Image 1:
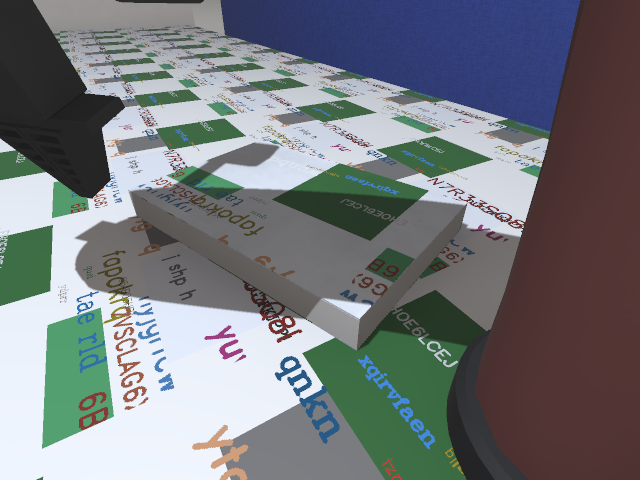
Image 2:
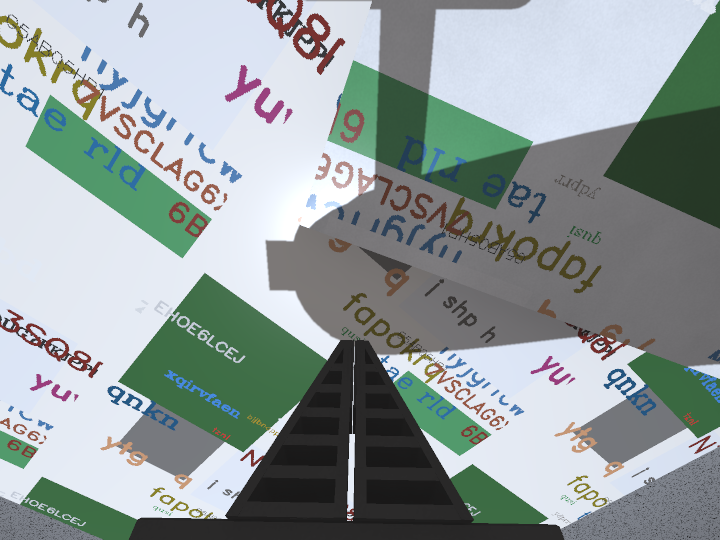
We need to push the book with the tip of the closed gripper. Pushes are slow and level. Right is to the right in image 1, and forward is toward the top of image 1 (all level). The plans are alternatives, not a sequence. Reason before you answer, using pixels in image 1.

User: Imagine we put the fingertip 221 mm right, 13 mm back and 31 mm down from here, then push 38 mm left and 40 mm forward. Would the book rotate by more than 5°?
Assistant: Center of mass: (293, 209)
Path: (469, 245) to (395, 211)
Looking along the push, its line passes 47 mm right of the center of mass.
Pushing on the right turns it counterclockwise.
Answer: Yes.

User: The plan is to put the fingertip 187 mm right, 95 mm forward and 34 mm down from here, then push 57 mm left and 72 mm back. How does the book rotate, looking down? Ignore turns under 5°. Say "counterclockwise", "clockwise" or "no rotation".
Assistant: Center of mass: (293, 209)
Path: (385, 173) to (318, 217)
Looking along the push, its line passes 21 mm left of the center of mass.
Pushing on the left turns it clockwise.
Answer: clockwise

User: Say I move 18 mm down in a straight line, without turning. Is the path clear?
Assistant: Path of the gripper's tip: (95, 187) to (106, 215)
Height above the table: 45 mm to 27 mm
Nothing is in the way.
Answer: Yes
